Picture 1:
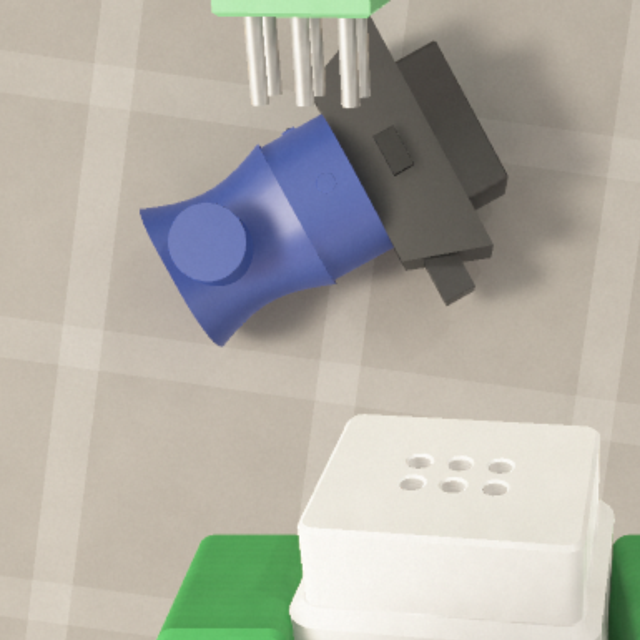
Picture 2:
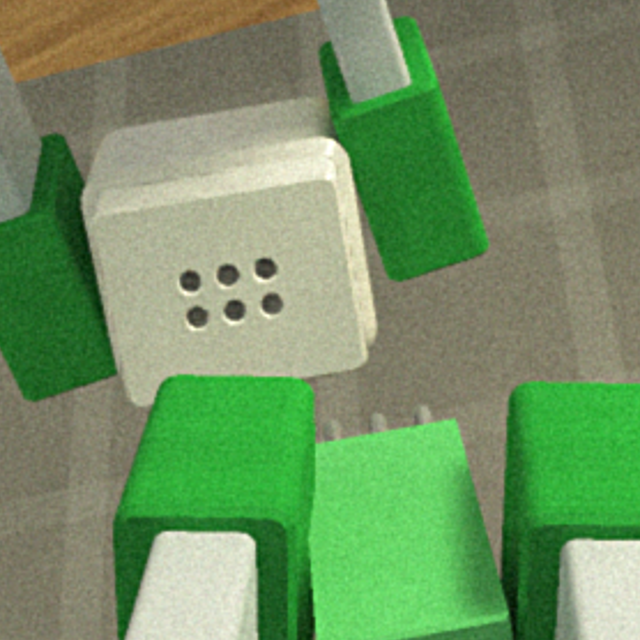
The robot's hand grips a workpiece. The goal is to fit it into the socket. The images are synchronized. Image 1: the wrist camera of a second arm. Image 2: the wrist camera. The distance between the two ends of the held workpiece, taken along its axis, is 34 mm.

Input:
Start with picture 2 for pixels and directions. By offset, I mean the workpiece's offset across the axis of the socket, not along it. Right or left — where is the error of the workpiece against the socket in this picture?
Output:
Right

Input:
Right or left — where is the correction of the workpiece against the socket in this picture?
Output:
Left

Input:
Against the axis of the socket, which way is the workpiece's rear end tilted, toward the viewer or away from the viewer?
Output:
away

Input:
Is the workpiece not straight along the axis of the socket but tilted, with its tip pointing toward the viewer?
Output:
yes

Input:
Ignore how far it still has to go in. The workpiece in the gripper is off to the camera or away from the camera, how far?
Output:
Away from the camera, 3.8 mm.

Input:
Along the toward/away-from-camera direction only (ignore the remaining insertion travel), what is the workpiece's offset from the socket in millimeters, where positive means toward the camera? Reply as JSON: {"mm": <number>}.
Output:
{"mm": -3.8}

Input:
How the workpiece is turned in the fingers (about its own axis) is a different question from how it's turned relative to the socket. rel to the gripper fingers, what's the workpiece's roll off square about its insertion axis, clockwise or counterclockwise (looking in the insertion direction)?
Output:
counterclockwise

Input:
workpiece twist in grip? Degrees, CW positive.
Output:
-10°
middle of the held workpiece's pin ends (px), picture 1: (311, 99)
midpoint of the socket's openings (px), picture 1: (456, 474)
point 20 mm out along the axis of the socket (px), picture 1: (448, 248)
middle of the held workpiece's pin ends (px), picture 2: (380, 441)
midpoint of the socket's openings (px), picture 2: (231, 294)
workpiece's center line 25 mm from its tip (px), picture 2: (409, 608)
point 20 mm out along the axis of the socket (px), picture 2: (230, 367)
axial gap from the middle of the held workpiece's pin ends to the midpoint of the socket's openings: 0.0297 m
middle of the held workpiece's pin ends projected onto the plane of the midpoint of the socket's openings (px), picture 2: (356, 321)
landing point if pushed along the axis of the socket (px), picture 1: (342, 438)

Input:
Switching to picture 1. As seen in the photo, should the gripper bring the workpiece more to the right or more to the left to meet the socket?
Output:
It should bring it more to the right.

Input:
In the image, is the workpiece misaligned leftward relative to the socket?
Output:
Yes

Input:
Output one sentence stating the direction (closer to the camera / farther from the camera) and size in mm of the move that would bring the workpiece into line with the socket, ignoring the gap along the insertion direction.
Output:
Move it 7.2 mm closer to the camera.
